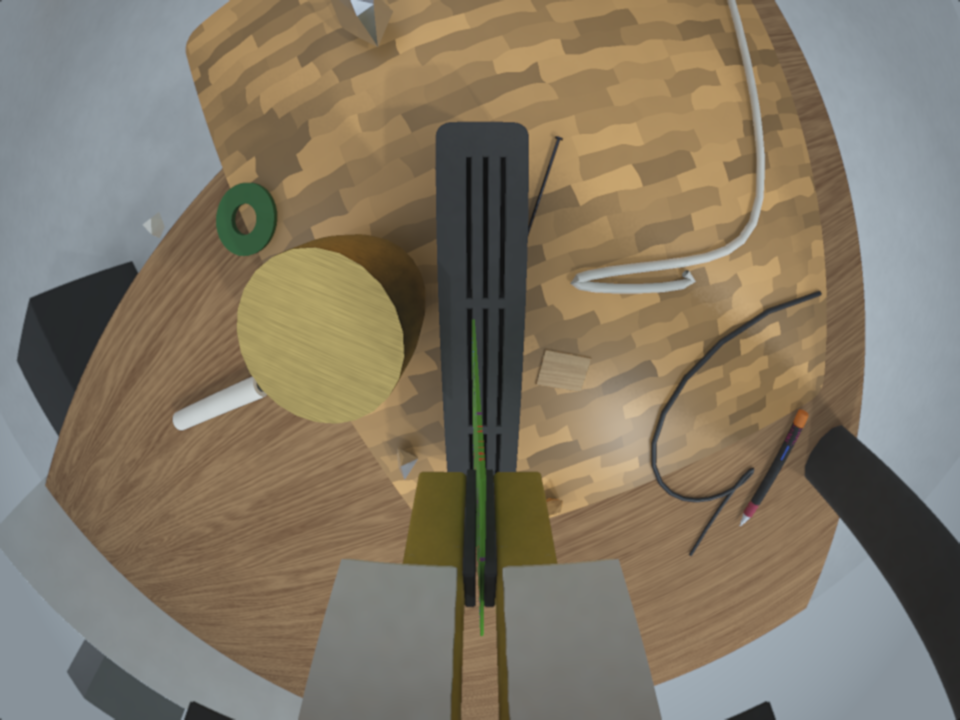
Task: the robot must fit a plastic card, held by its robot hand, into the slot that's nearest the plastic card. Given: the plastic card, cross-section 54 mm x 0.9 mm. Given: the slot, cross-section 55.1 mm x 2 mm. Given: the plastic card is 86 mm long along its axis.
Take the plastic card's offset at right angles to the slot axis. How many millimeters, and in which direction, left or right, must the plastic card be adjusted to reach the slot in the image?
1.9 mm, left
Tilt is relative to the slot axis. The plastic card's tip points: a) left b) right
a
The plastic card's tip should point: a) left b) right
b
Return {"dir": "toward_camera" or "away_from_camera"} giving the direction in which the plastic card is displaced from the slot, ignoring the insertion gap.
{"dir": "toward_camera"}
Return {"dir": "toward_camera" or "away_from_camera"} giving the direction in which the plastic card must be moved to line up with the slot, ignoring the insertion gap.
{"dir": "away_from_camera"}
